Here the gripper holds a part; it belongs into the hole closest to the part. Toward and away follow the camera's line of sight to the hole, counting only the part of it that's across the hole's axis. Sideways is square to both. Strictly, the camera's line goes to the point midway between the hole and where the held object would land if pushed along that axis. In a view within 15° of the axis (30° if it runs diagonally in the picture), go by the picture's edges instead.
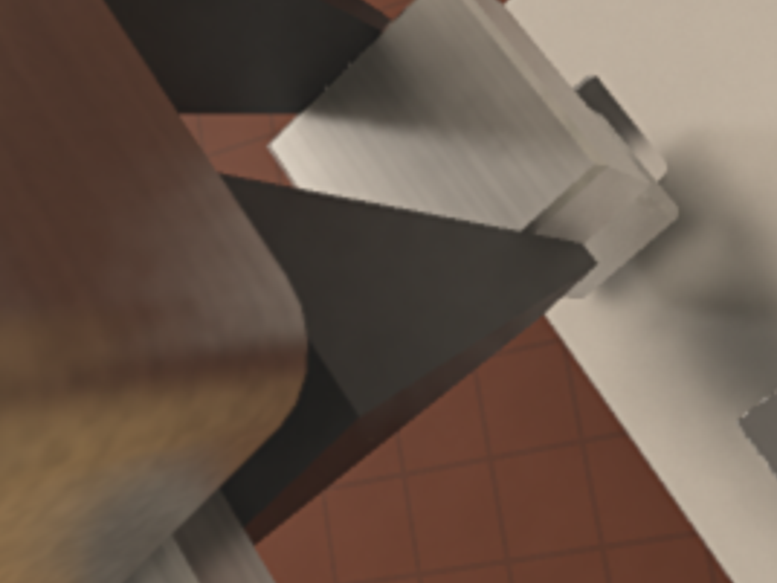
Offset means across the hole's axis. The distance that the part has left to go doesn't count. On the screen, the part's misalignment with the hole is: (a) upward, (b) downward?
(b) downward
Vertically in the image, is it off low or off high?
Low
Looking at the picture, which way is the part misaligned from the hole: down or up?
Down
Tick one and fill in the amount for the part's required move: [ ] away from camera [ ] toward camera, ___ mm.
Away from camera, 8.0 mm
